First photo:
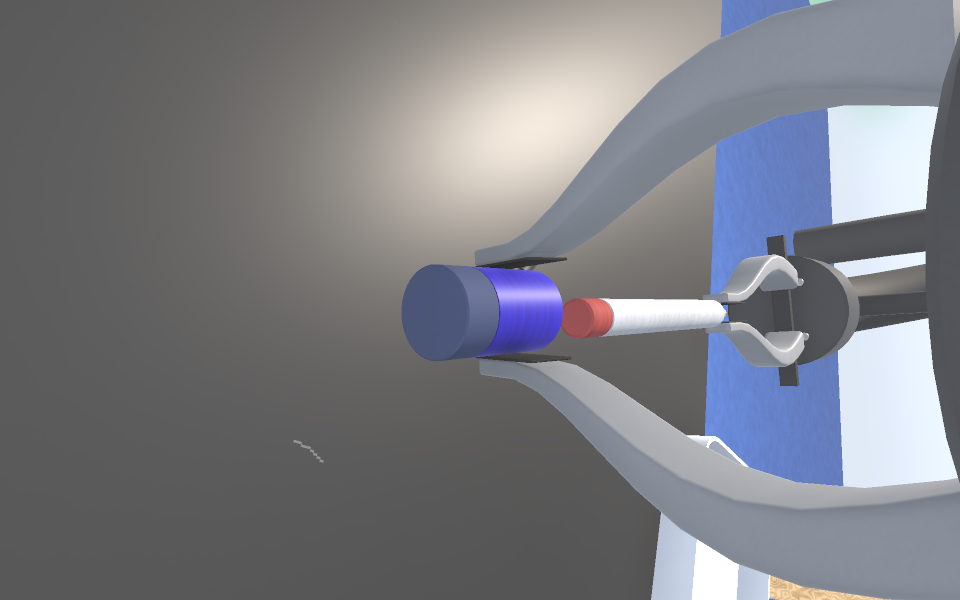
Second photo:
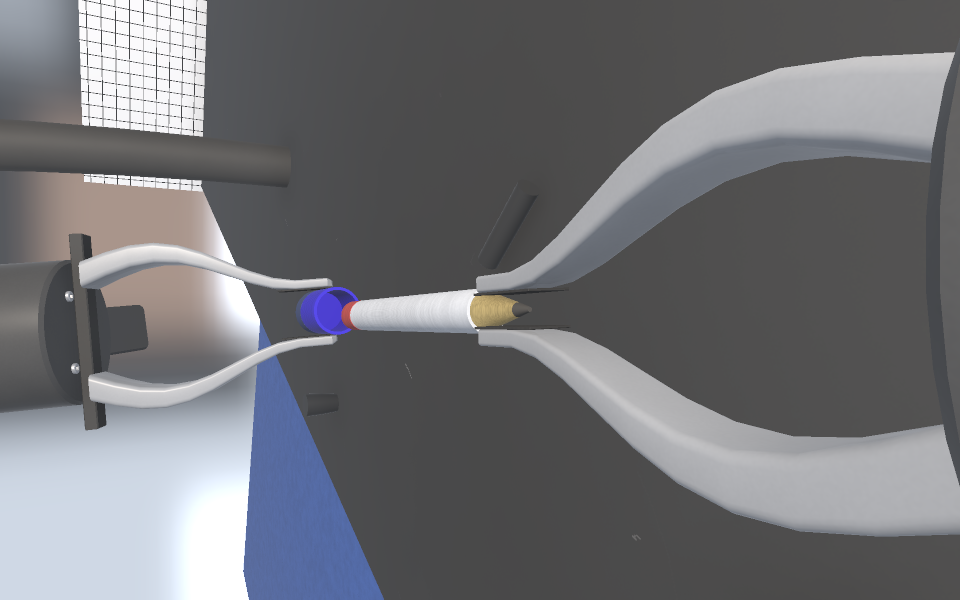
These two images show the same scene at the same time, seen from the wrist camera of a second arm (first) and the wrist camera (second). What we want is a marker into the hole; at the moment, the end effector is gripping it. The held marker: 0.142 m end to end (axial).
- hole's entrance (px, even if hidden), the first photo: [528, 310]
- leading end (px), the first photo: [575, 318]
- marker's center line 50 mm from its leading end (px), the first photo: [644, 316]
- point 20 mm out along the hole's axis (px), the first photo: [566, 310]
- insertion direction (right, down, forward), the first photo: [-0.66, 0.00, -0.75]
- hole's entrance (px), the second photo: [337, 310]
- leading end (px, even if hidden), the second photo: [354, 315]
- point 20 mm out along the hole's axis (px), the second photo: [350, 309]
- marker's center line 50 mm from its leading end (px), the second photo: [394, 314]
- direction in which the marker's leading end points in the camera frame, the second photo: [-0.49, 0.03, 0.87]
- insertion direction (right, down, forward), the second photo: [-0.49, 0.03, 0.87]
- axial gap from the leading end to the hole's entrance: 25 mm
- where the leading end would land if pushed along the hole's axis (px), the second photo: [338, 316]
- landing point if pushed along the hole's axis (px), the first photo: [528, 320]
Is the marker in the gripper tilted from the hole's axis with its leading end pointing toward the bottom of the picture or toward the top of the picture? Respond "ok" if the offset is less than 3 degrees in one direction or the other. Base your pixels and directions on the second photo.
ok
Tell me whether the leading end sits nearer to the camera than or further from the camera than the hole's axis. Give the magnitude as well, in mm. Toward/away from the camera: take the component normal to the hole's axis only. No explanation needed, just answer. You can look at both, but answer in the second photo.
0 mm
